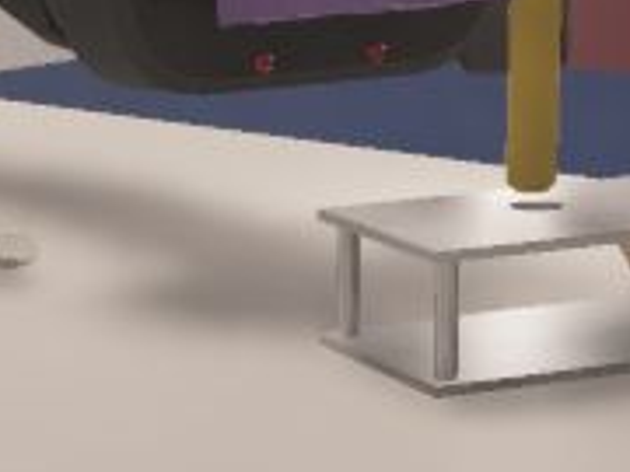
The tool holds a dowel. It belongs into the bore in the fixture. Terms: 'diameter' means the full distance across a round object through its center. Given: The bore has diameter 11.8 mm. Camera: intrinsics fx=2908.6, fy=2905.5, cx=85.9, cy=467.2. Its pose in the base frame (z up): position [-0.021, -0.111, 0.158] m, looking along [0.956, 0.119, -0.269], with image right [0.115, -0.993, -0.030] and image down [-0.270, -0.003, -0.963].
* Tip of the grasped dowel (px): [530, 191]
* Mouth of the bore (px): [536, 205]
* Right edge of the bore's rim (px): [562, 205]
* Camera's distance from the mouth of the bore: 68.2 cm
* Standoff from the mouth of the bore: 3.3 mm
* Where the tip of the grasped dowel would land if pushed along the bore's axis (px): [530, 204]
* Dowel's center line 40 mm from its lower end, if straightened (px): [532, 17]
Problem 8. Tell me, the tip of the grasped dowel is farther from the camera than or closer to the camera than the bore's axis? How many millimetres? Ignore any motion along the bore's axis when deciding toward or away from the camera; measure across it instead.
Can't tell exactly from this view: probably between 2.0 mm closer and 16.0 mm farther. I'd look again from closer, or from another side.
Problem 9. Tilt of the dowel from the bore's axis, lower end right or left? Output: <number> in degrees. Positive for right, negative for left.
-0.9
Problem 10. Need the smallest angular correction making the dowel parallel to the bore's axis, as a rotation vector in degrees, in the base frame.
[-1, -1, 0]
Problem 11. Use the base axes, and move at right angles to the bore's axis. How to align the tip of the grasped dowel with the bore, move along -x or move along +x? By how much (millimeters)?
Can't tell exactly from this view: probably between 5.0 mm -x and 13.0 mm +x. A closer look or another angle would help.
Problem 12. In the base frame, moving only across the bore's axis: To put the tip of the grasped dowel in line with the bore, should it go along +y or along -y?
-y
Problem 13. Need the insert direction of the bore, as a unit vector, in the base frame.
[0.00, 0.00, -1.00]
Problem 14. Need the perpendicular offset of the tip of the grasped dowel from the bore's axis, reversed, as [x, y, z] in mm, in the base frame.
[-1.3, -1.3, 0.0]
